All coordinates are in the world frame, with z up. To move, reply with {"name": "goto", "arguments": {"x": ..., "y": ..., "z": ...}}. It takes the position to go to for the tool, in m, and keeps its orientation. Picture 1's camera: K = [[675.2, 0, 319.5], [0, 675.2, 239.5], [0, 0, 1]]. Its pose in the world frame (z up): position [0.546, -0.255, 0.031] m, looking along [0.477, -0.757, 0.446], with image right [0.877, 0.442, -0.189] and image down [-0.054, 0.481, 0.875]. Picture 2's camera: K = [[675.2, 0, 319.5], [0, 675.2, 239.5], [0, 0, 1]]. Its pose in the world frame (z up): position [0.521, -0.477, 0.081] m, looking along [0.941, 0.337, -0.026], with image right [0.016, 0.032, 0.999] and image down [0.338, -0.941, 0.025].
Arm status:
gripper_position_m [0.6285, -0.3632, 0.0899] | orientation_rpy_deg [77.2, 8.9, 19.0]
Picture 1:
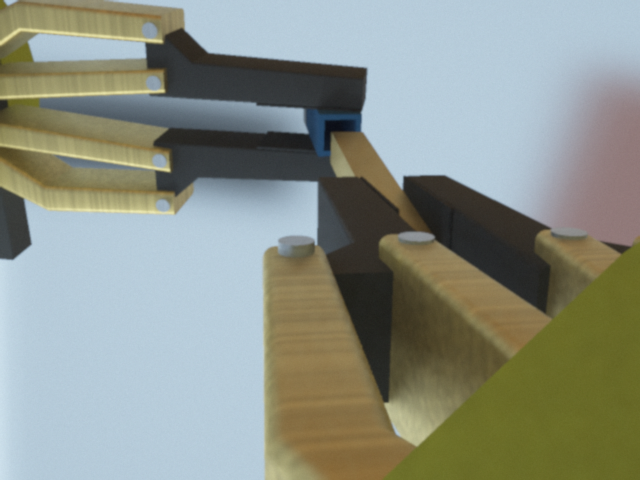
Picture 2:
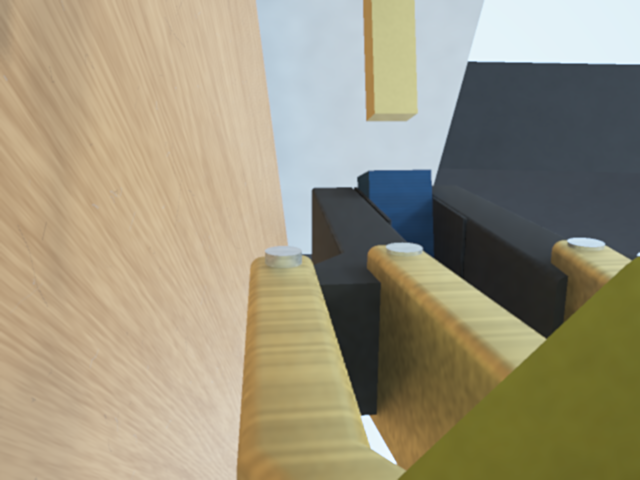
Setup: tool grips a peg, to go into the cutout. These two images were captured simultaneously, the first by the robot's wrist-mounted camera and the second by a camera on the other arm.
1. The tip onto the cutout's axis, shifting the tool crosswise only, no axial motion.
{"name": "goto", "arguments": {"x": 0.6285, "y": -0.3632, "z": 0.0899}}
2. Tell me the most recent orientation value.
[77.2, 8.9, 19.0]
